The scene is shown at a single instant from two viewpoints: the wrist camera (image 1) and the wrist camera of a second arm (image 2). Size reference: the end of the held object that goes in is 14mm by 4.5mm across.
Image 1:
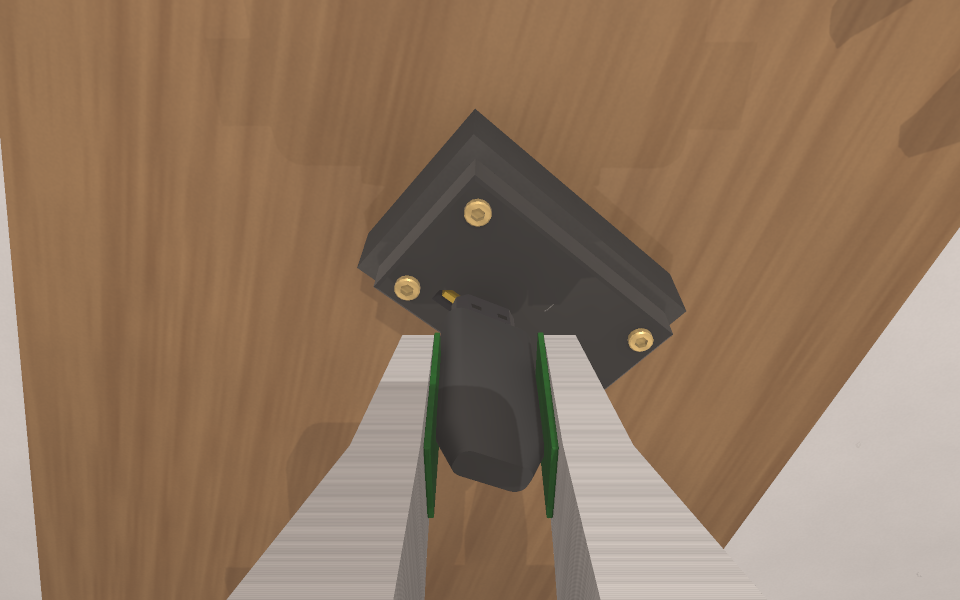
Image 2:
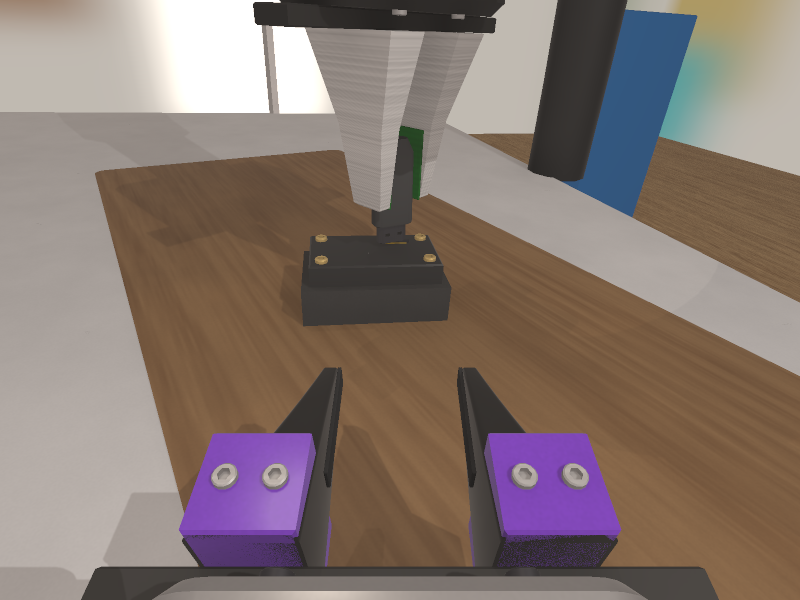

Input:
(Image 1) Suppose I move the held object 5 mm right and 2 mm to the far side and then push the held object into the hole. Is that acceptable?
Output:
Not yet. That move goes the wrong way. Tilt the held object's rear end 2 deg left, pivoting on its tip. Roll it 15 deg clockwise, as seen from its rear end. Move the held object 5 mm left and 2 mm to the far side. Then push it straight in.
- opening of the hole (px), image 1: (462, 309)
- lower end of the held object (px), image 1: (484, 308)
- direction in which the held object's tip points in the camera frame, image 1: [-0.02, -0.55, 0.84]
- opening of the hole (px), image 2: (395, 241)
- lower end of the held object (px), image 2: (391, 240)
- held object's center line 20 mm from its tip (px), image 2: (391, 200)
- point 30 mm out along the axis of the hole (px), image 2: (398, 181)
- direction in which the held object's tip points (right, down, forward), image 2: [-0.01, 0.85, 0.52]
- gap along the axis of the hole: 3 mm
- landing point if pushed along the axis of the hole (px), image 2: (391, 245)
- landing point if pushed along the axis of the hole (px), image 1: (484, 302)

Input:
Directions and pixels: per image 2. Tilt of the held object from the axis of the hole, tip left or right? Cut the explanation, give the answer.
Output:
right

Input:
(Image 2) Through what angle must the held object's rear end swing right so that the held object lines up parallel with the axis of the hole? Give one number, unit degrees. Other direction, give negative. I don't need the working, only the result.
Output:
2

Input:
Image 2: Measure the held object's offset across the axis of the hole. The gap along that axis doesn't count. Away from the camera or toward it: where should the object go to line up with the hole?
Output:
Away from it

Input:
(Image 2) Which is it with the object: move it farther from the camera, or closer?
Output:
Move it farther from the camera, 5 mm.
